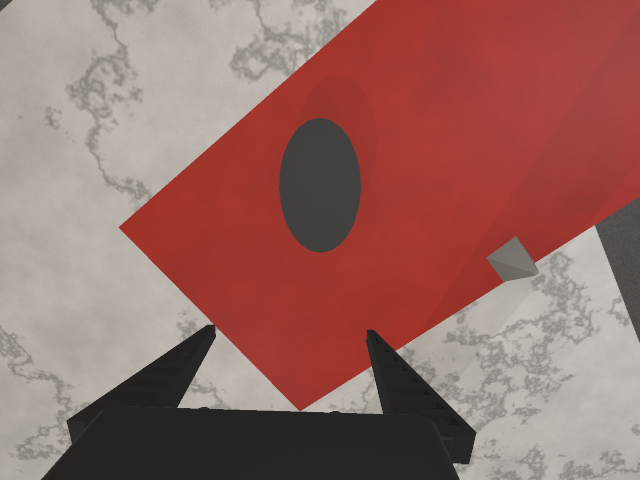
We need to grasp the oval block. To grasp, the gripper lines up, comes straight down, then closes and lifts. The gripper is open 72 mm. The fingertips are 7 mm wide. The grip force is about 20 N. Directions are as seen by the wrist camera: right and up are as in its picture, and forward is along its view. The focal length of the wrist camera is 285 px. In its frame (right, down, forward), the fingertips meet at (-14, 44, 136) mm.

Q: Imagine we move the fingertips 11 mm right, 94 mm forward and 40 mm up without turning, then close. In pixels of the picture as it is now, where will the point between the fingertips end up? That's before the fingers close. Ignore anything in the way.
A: (316, 246)

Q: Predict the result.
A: It slips out as the fingers close.
